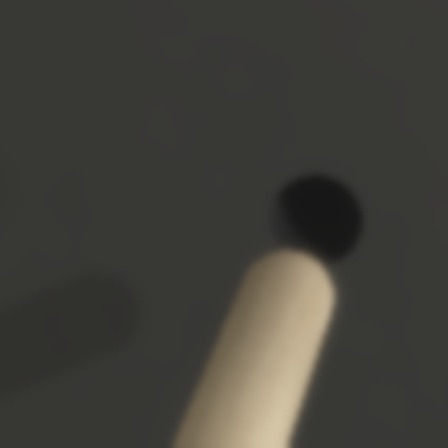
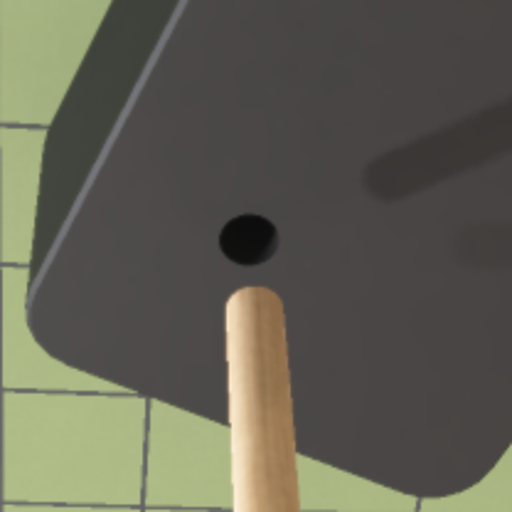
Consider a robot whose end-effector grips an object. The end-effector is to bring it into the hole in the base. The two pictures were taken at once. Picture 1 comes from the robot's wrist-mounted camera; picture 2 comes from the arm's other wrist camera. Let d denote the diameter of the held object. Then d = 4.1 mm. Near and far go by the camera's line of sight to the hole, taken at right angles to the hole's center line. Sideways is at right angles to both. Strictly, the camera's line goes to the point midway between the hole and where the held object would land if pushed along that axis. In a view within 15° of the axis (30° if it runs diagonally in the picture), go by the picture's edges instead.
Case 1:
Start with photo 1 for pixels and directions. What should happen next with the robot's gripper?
It's lined up and straight, so push it straight in.
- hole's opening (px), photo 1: (316,220)
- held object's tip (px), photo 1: (287,296)
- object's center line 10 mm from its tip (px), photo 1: (253,384)
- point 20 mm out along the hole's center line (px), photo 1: (252,384)
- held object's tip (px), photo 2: (254,310)
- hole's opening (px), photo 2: (249,240)
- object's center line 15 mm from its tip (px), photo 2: (263,439)
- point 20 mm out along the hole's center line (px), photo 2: (260,397)
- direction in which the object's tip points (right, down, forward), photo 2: [-0.07, -0.61, 0.79]
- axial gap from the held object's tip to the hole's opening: 9.7 mm
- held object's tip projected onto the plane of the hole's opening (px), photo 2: (249,238)
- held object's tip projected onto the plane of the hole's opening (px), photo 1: (315,222)
